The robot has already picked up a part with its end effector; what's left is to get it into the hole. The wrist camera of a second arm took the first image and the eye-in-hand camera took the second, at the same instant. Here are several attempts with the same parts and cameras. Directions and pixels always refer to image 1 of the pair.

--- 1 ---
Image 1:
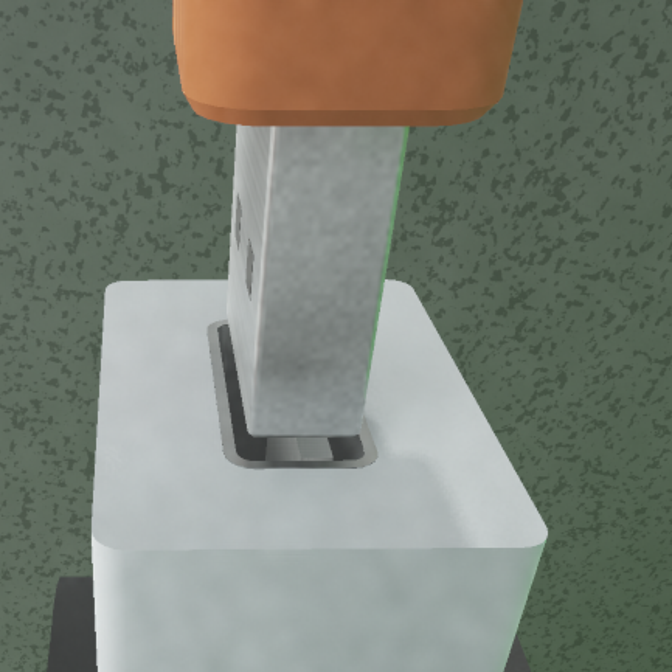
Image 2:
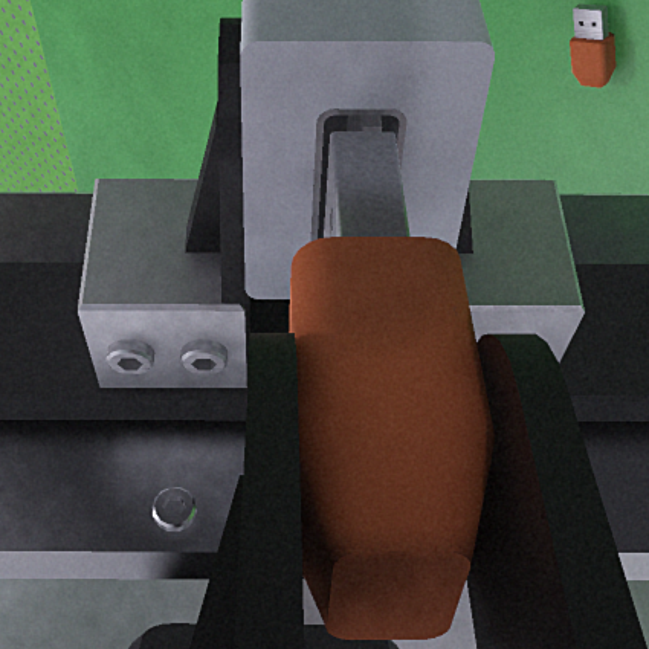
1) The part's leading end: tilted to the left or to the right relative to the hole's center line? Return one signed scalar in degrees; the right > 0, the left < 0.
0
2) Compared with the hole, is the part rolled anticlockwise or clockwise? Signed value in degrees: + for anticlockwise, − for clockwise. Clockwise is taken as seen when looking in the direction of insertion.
0
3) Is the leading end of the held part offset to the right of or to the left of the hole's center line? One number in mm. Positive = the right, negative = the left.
0.0
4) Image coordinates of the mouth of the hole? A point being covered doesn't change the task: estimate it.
[283, 385]
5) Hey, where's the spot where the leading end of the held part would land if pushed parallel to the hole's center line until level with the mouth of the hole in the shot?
[284, 387]

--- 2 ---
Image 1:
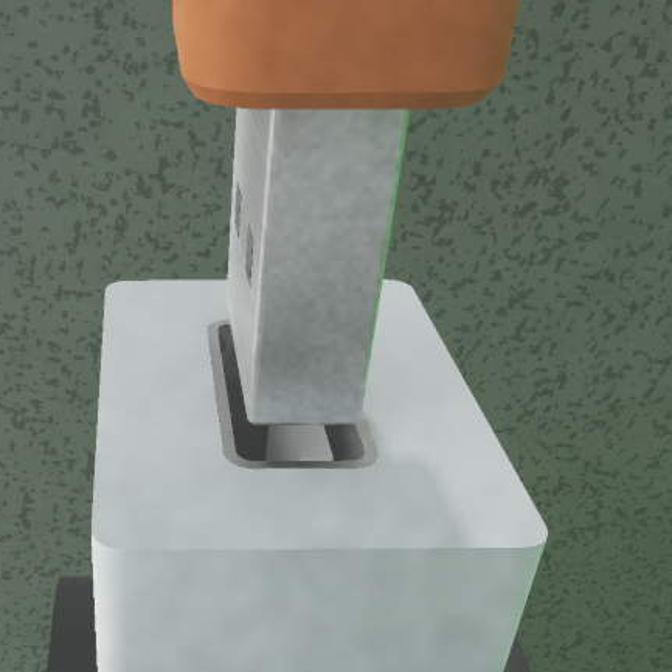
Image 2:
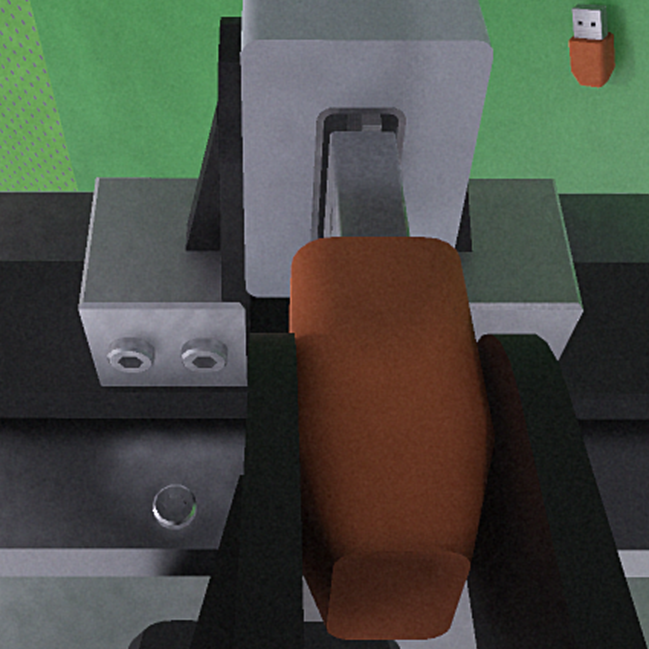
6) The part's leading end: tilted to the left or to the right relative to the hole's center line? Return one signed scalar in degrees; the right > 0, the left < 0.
0
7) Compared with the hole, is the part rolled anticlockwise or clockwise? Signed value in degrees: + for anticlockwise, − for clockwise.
0
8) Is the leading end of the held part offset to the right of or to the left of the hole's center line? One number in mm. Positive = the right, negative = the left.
0.0
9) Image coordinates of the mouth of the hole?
[283, 385]
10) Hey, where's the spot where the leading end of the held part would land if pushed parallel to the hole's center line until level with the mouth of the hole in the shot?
[283, 385]
